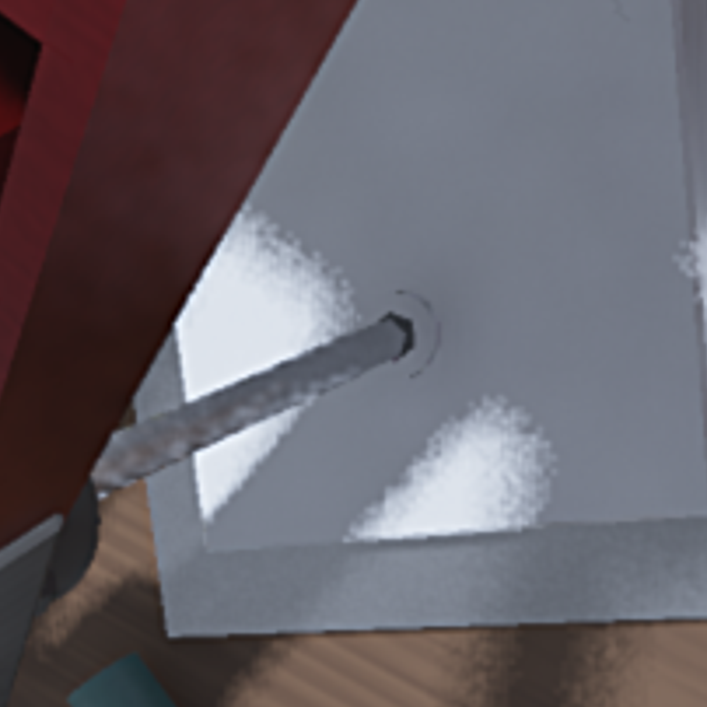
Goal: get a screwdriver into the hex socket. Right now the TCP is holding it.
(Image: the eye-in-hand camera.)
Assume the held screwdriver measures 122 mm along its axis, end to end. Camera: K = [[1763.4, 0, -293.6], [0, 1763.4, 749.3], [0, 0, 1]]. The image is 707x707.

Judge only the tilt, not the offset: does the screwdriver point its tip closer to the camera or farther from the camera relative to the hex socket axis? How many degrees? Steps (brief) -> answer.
If it were straight, the screwdriver would be seen about 25° from end-on
It's seen about 26° from end-on
Its rear end leans 26 - 25 = 1° farther from the camera, so its tip points closer to the camera
Answer: Closer, 1°
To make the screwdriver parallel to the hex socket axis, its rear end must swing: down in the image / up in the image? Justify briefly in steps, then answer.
Tip at [386, 339]
50 mm back along its center line: [170, 437]
If it were straight, that would be at [170, 401]
The difference has a component of 34.3 px down in the image
At about 9.84 px/mm, that's 34.3 / 9.84 = 3.5 mm
Its rear end leans asin(3.5 / 50) = 4° that way, so its tip points up in the image
Answer: Up
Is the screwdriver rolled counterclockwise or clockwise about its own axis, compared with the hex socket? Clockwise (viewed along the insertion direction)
Clockwise
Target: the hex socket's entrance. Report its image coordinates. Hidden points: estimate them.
[392, 337]
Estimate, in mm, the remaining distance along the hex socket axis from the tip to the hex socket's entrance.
1.8 mm
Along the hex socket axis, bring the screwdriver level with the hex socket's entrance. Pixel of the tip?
[392, 337]
